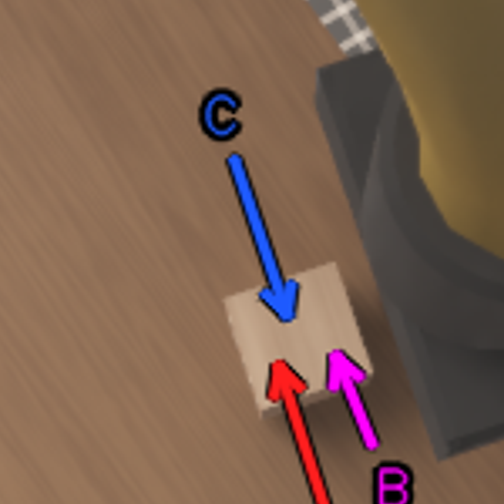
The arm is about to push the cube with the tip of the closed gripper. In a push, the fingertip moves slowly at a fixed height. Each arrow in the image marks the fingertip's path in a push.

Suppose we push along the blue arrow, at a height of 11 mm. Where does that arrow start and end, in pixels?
From [234, 159] to [287, 314]

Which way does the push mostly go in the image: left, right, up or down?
down

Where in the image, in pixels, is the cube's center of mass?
[297, 343]

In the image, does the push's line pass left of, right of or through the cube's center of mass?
Through it

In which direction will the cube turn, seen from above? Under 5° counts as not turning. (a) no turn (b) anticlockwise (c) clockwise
a
